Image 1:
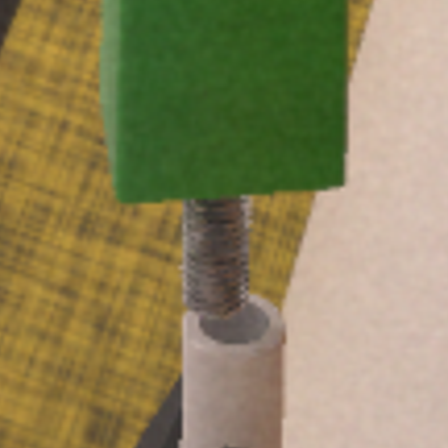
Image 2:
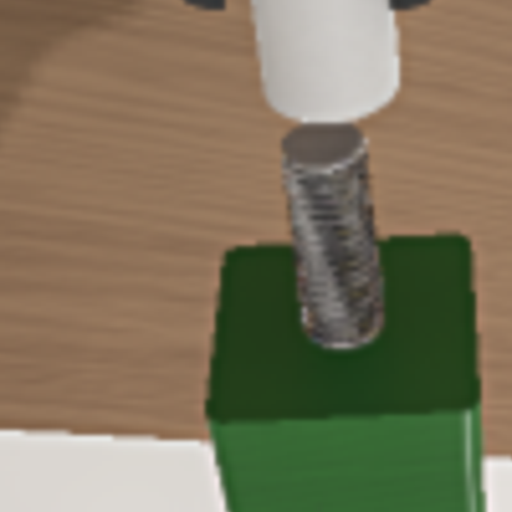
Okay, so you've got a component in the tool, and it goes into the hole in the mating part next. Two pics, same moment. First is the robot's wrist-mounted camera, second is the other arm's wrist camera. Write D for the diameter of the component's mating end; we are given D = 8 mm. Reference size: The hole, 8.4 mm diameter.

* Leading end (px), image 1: [214, 299]
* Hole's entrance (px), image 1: [234, 321]
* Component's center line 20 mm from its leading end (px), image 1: [217, 145]
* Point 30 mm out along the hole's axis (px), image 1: [238, 93]
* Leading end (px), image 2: [322, 141]
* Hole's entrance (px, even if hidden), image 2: [332, 86]
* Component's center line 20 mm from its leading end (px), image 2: [343, 312]
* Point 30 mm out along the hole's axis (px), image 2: [361, 339]
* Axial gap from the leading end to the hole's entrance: 4.2 mm
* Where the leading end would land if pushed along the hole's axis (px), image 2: [317, 103]
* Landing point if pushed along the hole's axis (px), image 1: [214, 330]
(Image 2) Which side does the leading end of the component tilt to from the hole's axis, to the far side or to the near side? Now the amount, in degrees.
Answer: 0 deg
